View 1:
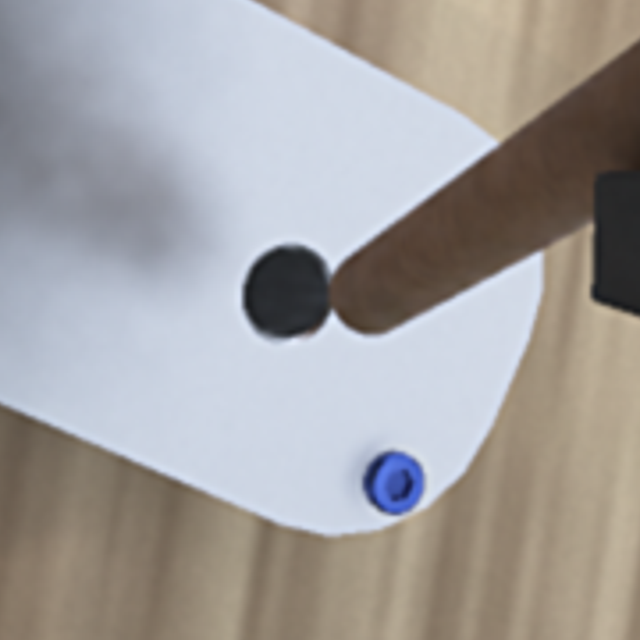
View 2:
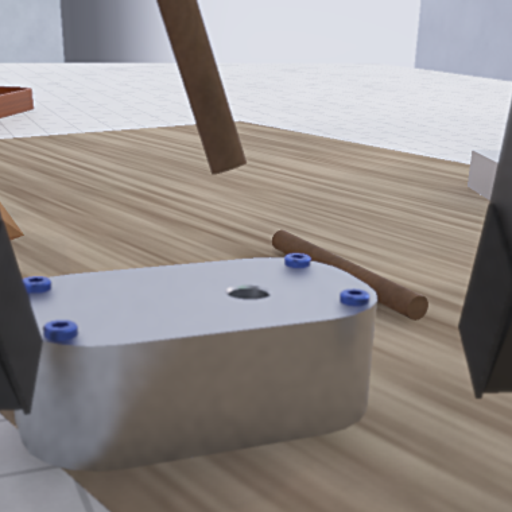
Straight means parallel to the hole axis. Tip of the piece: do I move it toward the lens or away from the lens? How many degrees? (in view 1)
Toward the lens, 15°
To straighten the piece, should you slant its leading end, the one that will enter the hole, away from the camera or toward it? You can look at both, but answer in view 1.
toward
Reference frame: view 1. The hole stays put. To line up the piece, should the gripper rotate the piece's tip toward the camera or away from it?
Rotate the tip 15° toward the camera.
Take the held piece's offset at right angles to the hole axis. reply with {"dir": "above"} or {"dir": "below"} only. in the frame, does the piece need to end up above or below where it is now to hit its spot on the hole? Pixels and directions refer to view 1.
{"dir": "below"}
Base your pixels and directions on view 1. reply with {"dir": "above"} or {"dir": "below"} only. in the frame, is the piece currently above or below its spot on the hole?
{"dir": "above"}
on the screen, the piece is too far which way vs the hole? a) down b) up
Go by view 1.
b
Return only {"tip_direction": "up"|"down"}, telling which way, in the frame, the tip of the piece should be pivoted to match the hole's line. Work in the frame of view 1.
{"tip_direction": "up"}
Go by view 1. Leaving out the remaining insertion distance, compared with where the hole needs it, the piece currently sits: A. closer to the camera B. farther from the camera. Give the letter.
A
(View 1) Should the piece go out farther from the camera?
Yes
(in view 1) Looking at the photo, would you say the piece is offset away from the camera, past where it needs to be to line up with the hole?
No
